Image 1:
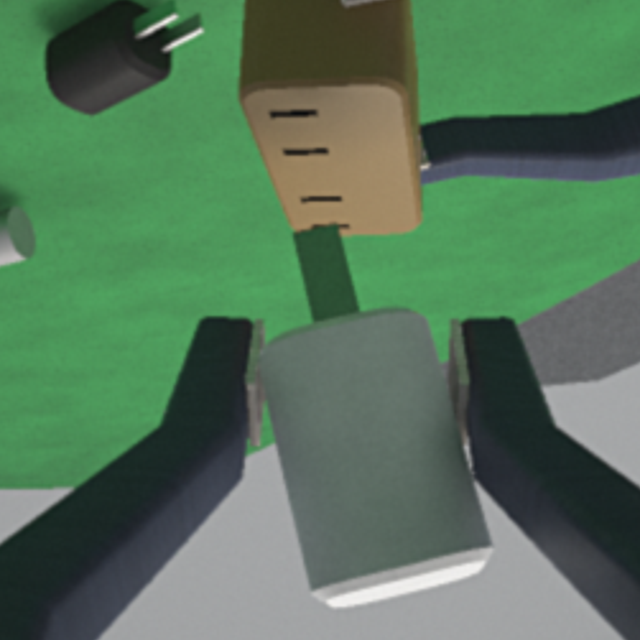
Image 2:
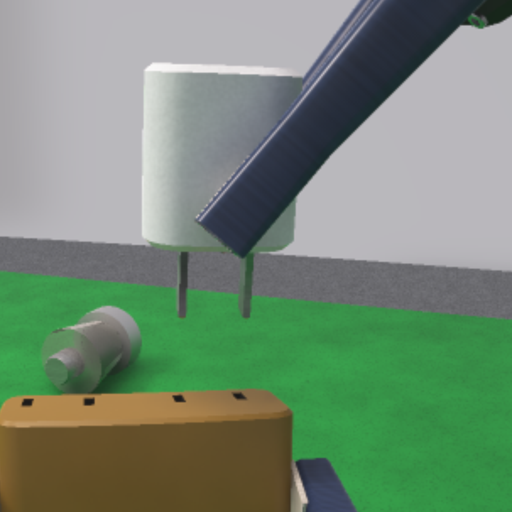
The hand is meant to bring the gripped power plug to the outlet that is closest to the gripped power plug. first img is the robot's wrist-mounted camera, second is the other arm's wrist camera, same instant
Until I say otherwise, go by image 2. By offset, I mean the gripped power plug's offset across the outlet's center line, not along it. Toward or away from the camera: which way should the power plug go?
Away from the camera
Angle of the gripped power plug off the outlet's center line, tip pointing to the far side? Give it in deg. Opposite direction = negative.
13.2
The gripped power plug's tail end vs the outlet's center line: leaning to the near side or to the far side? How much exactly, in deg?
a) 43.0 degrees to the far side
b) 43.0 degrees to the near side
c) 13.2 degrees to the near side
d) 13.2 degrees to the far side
c
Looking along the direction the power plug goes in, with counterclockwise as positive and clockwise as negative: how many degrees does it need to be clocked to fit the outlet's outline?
3.0°
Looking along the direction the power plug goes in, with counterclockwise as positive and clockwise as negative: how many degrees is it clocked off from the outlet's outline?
-3.0°
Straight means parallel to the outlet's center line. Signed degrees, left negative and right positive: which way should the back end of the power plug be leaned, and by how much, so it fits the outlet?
-2.8°
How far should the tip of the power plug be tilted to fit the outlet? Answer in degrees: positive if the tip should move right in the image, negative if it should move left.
+2.8°
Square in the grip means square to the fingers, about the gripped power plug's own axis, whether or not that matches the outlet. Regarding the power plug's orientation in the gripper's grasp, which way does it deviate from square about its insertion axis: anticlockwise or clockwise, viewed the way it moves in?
Anticlockwise
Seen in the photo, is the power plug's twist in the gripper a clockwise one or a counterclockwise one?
It's a counterclockwise twist.
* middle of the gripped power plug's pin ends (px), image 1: (318,245)
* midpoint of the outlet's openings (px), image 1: (299,133)
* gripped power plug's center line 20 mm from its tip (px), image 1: (351,379)
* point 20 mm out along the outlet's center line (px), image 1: (296,260)
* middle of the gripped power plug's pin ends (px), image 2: (212,313)
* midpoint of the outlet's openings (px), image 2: (209,397)
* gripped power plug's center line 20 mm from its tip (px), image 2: (216,215)
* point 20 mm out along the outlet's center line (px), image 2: (208,301)
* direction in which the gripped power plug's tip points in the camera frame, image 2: [-0.02, 0.96, 0.28]
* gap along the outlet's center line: 1.8 cm
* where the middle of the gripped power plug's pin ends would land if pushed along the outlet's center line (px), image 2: (212,400)
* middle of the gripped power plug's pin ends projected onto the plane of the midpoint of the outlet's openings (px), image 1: (320,131)
